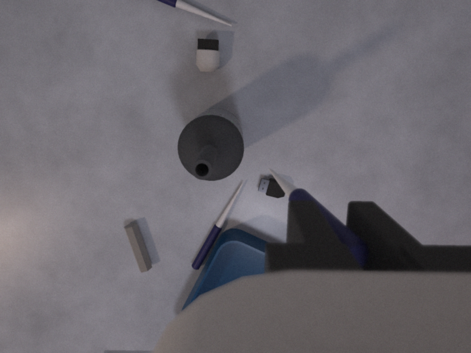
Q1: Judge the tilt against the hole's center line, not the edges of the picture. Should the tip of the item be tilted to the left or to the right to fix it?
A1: The tip should be tilted to the right.

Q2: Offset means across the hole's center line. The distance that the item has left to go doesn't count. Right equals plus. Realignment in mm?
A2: -40 mm

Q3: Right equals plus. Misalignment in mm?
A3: 40 mm

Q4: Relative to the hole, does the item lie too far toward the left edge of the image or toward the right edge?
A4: It lies too far toward the right edge.

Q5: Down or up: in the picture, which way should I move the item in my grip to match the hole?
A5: down

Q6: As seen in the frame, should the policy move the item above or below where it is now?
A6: Below

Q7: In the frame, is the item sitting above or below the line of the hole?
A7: Above
